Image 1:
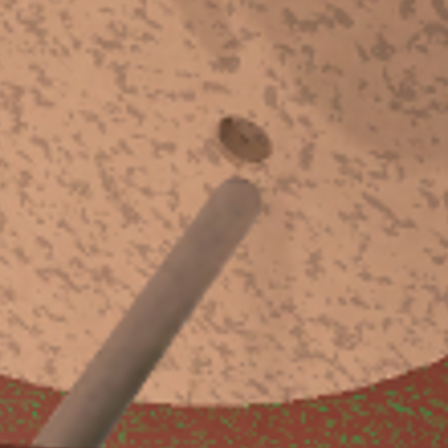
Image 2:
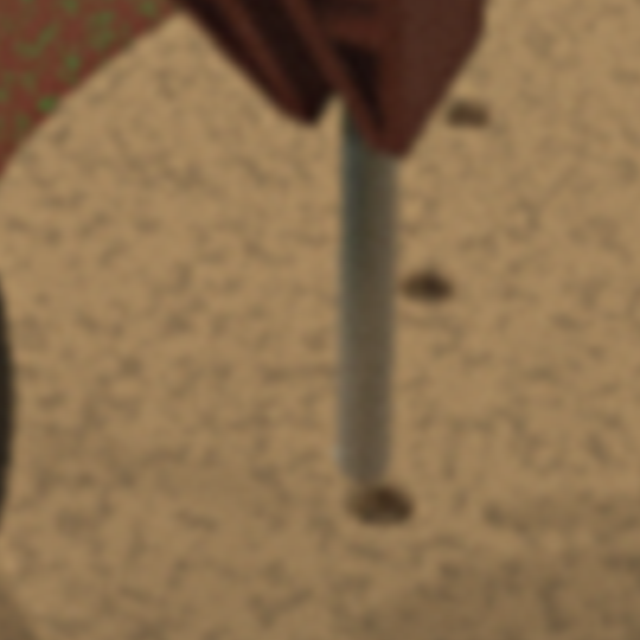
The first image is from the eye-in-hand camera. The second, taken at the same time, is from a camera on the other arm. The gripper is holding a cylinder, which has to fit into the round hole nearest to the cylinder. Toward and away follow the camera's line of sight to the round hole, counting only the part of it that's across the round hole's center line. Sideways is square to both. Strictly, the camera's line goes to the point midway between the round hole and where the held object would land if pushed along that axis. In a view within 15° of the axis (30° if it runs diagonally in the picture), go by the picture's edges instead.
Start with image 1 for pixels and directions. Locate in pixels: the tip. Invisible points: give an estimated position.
[247, 187]

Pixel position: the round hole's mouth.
[241, 143]

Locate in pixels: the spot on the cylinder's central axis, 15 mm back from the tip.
[161, 310]

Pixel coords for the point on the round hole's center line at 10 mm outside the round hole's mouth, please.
[185, 221]

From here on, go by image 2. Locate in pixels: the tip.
[362, 477]

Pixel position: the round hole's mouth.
[383, 500]

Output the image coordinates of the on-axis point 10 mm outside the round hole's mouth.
[383, 392]

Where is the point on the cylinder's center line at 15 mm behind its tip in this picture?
[366, 311]

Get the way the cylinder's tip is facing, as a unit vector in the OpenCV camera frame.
[-0.08, 0.85, 0.52]

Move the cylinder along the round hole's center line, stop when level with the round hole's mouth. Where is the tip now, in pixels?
[363, 519]

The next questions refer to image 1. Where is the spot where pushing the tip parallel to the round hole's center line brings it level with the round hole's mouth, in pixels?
[268, 157]

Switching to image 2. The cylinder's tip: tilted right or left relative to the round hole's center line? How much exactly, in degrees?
2 degrees left
